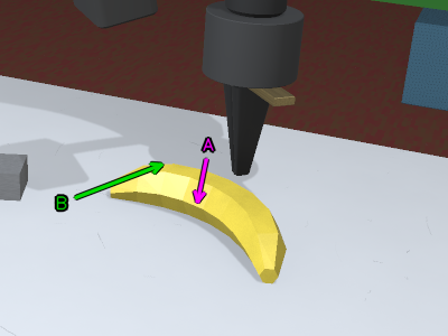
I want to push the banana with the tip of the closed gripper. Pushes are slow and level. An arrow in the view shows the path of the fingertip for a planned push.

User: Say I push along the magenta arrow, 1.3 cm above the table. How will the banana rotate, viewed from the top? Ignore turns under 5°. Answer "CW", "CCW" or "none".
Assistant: CCW
